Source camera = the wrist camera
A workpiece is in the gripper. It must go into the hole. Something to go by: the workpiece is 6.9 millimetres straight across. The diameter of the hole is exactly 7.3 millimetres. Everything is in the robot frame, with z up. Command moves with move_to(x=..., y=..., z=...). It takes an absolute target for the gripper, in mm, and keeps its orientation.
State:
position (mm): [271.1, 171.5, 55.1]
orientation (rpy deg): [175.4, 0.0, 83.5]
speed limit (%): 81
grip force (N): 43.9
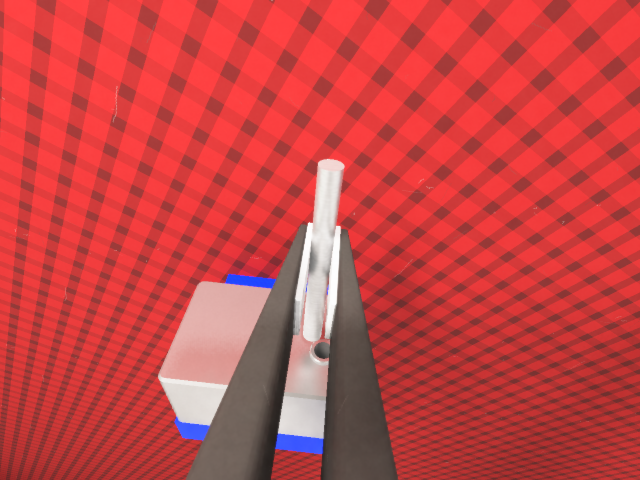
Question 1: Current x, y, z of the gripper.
[271.1, 171.5, 55.1]
